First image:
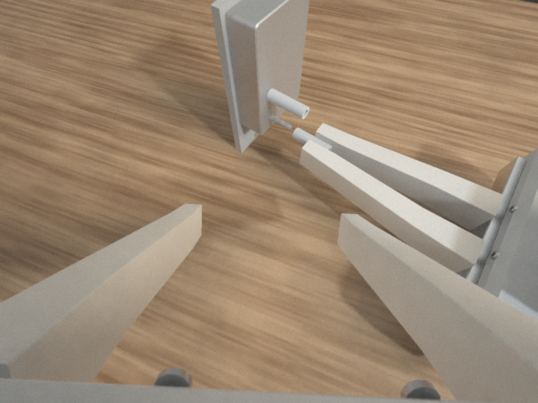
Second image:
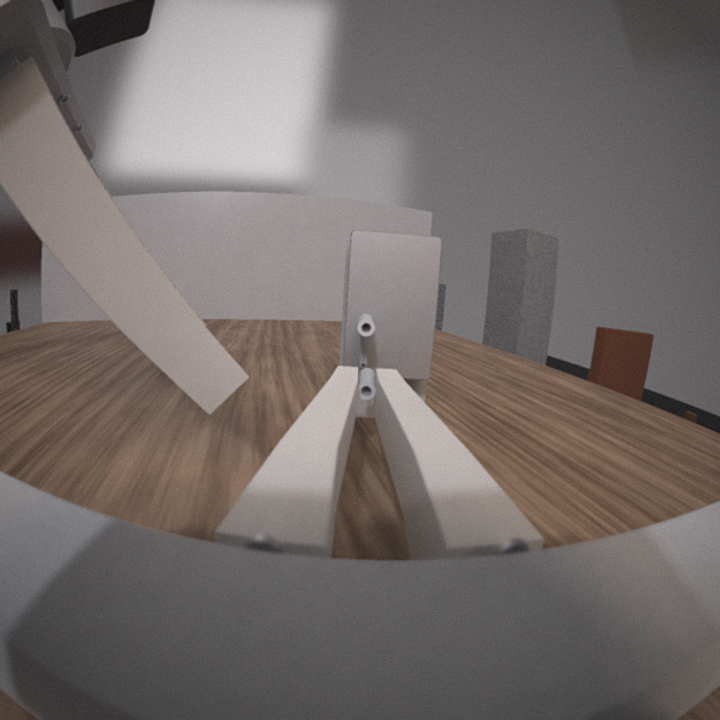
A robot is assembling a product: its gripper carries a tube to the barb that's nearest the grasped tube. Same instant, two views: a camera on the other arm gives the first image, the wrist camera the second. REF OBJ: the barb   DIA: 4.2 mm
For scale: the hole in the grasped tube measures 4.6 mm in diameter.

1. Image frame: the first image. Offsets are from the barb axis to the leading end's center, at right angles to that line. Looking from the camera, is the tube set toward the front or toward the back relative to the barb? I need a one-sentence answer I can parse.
It is set toward the back.
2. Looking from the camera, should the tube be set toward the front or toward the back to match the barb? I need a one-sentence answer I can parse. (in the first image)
It should be set toward the front.
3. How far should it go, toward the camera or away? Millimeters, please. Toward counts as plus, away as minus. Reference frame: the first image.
+5.3 mm
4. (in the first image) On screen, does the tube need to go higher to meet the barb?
Yes
